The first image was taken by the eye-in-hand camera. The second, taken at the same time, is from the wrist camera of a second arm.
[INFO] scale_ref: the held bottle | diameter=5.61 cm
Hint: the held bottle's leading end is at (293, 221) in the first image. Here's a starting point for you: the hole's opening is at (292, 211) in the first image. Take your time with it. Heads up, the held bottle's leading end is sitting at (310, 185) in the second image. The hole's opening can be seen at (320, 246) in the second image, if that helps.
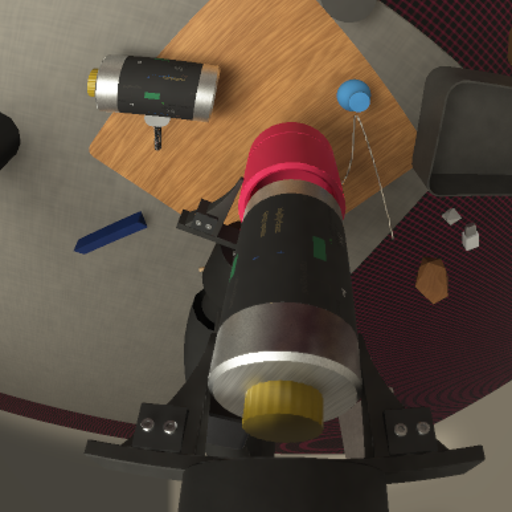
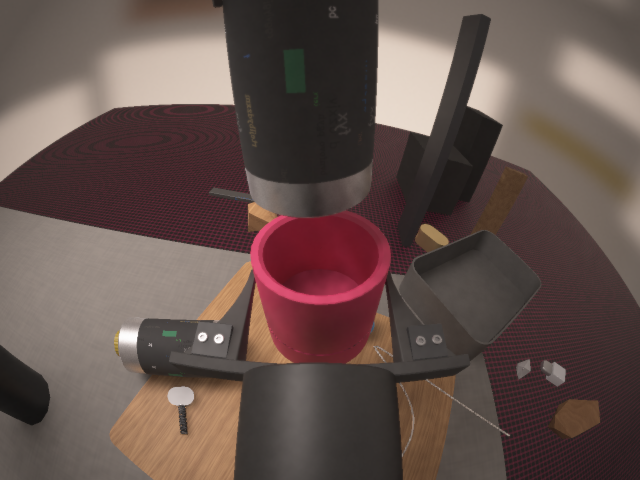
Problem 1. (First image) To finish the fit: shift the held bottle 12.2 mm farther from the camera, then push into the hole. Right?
Yes. It's already straight, so go ahead.
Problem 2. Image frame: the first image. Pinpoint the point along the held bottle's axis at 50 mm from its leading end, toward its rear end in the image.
(290, 283)
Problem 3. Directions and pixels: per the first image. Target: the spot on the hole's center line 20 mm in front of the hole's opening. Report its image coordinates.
(292, 229)
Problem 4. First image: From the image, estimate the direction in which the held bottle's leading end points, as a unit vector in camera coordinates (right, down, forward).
[0.07, -0.70, 0.71]
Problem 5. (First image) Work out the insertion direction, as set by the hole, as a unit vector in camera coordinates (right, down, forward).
[0.03, -0.71, 0.70]
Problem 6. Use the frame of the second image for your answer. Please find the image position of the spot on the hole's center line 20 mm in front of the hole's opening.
(321, 213)
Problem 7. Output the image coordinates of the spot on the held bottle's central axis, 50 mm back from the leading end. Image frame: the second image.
(304, 76)
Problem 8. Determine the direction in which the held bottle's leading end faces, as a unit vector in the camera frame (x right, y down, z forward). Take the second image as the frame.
[0.03, 0.75, 0.66]
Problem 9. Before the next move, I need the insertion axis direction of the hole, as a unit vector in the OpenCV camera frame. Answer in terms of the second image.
[0.00, 0.76, 0.65]
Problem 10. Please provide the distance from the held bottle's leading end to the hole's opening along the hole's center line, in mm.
28.2 mm
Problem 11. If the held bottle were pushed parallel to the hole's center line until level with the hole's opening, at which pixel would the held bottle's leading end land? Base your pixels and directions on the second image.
(311, 231)
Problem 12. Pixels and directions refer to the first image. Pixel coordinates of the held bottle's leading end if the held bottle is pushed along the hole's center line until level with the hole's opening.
(292, 195)
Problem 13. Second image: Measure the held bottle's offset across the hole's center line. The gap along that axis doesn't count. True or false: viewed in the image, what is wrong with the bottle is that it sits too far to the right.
False
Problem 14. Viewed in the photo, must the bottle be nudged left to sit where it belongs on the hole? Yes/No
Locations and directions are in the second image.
No
